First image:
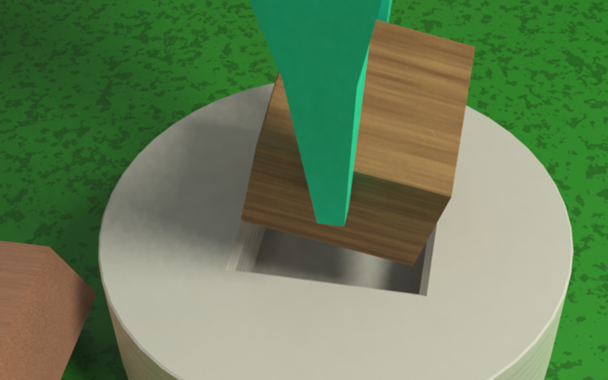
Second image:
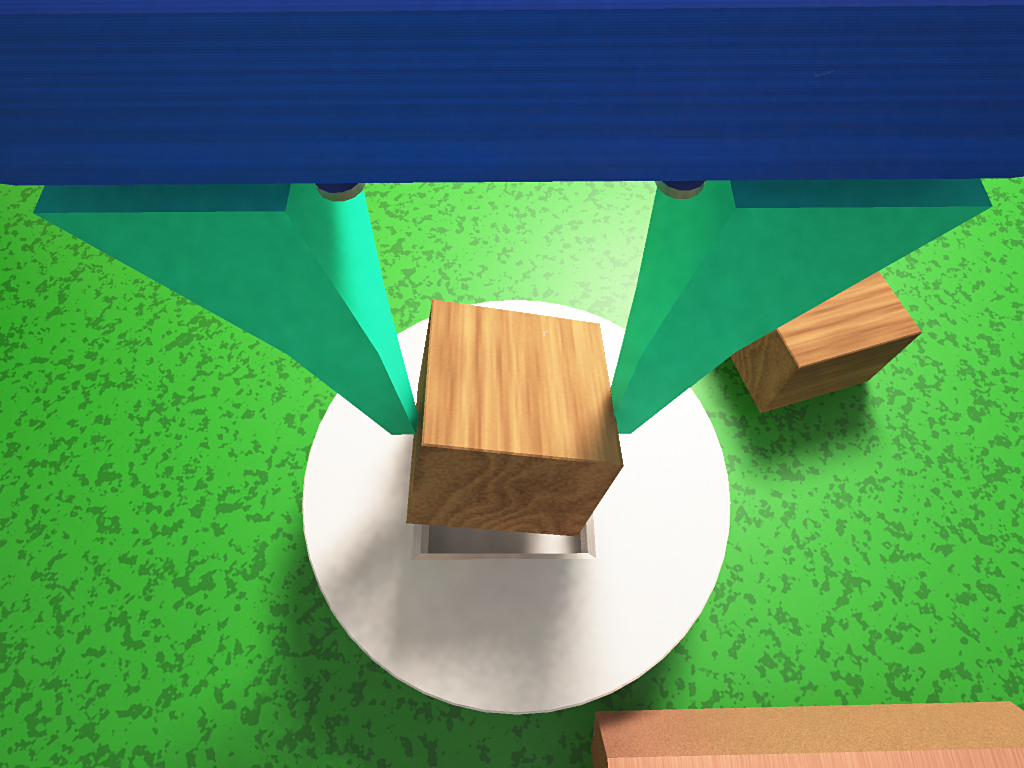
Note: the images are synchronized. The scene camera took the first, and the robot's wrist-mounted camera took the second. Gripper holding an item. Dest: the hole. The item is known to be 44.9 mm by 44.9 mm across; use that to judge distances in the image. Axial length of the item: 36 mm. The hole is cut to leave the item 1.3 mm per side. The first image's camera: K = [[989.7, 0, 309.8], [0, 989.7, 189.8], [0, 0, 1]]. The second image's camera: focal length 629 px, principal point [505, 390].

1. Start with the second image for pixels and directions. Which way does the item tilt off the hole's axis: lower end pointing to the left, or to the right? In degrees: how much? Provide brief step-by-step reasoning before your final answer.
Lower end at [492, 457]
30 mm back along its center line: [516, 391]
If it were straight, that would be at [489, 413]
The difference has a component of 29.0 px to the right
At about 4.14 px/mm, that's 29.0 / 4.14 = 7.0 mm
Its top leans asin(7.0 / 30) = 13° that way, so its lower end points to the left
Answer: left, 13 degrees
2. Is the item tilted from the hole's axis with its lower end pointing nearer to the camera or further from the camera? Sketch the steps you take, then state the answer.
Lower end at [492, 457]
30 mm back along its center line: [516, 391]
If it were straight, that would be at [489, 413]
The difference has a component of 23.8 px further from the camera
At about 3.75 px/mm, that's 23.8 / 3.75 = 6.3 mm
Its top leans asin(6.3 / 30) = 12° that way, so its lower end points nearer to the camera
Answer: nearer
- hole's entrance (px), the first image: [341, 211]
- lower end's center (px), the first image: [343, 171]
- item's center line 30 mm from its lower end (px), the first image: [366, 106]
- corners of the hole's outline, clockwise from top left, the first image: [274, 144], [438, 162], [419, 289], [234, 264]
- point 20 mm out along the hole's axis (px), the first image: [341, 156]
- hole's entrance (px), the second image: [503, 471]
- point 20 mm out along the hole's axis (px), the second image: [503, 446]
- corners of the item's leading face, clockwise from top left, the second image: [417, 386], [562, 403], [576, 537], [405, 524]
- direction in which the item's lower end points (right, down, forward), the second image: [-0.21, 0.62, 0.75]
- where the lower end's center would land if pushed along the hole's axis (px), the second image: [493, 471]
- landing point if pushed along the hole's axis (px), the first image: [343, 203]
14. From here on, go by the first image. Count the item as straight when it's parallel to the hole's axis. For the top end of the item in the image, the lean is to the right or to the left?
right
